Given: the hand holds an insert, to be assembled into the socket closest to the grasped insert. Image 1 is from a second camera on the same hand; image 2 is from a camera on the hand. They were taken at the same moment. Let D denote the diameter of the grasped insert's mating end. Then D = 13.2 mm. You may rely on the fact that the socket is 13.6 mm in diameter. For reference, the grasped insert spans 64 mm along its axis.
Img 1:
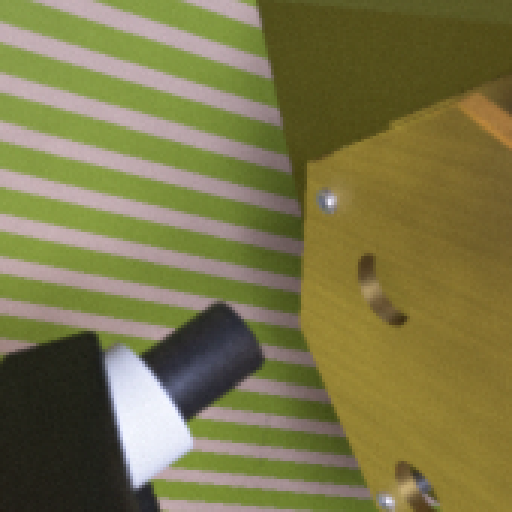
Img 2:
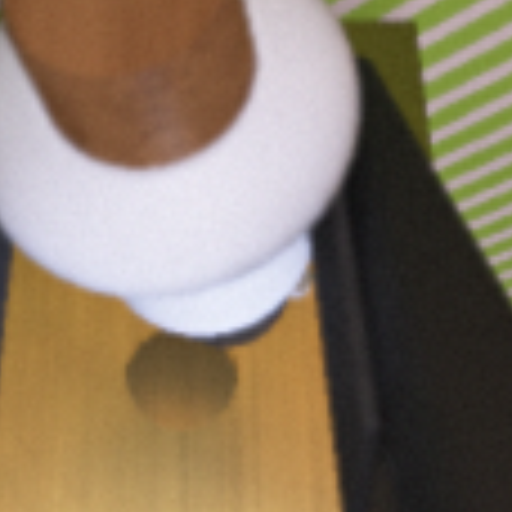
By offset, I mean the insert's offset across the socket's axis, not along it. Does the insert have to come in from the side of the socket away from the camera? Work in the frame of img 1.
No
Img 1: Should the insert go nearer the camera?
No
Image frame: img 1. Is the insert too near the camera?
Yes
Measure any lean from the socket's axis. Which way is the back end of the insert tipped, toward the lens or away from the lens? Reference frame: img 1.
Away from the lens
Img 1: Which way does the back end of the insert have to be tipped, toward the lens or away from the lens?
Toward the lens
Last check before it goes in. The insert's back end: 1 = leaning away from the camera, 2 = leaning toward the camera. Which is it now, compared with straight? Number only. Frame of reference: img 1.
1
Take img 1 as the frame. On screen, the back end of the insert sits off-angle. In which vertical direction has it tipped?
Down
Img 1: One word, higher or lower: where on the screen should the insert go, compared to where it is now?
lower
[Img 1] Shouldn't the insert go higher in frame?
No
